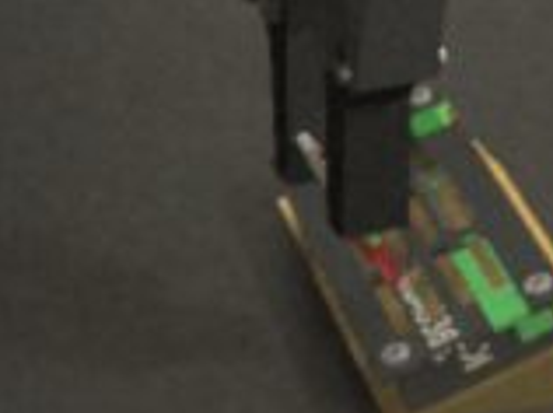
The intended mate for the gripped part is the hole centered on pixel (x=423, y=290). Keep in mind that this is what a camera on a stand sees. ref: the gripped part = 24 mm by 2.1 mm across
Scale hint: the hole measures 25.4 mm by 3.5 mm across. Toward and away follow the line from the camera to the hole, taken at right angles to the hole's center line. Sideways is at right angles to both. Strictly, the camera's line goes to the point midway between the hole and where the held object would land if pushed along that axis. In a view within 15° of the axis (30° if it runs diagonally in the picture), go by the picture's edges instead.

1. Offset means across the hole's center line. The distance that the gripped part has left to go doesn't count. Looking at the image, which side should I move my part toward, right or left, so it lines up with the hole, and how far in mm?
Right, 6.8 mm

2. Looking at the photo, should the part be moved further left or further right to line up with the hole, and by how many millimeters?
Further right, 6.8 mm

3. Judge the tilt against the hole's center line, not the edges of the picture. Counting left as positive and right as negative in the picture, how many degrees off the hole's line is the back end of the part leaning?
6°

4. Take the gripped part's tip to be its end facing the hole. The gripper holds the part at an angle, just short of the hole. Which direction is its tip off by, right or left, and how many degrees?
Right, 6 degrees

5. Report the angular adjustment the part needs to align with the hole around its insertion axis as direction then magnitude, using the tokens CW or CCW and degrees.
CW 8

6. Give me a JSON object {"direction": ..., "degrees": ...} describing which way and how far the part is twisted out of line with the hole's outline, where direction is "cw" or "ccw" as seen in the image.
{"direction": "ccw", "degrees": 8}
